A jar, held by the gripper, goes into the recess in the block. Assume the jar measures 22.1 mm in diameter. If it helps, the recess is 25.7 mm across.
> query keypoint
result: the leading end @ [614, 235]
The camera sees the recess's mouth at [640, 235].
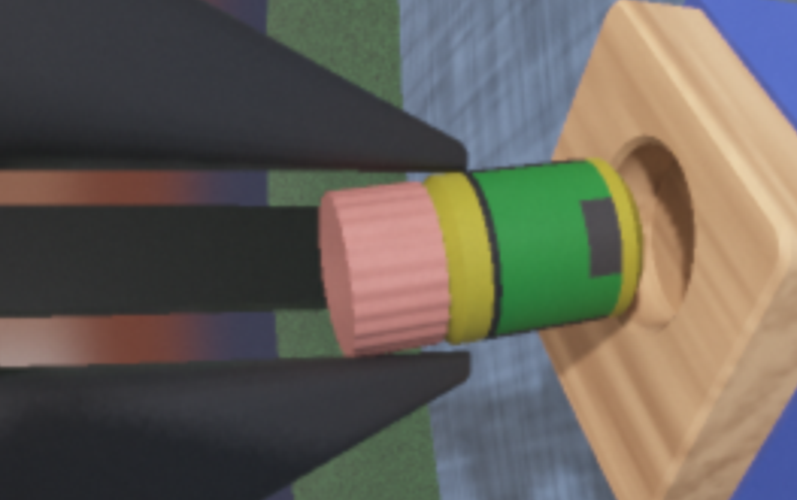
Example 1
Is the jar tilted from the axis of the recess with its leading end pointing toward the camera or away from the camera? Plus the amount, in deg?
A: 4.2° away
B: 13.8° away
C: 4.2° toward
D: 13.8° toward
C

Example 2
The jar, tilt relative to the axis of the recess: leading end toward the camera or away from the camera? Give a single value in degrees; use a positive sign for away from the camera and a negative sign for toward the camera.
-4.2

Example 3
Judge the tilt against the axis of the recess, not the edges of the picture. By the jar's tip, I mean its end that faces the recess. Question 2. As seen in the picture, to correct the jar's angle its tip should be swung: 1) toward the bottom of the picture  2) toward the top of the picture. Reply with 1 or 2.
1

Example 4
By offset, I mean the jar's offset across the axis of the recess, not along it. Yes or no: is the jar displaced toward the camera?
No
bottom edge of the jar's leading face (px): [622, 300]
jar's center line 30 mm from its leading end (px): [405, 265]
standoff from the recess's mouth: 3 mm
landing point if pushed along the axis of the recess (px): [631, 235]
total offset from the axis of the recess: 3 mm
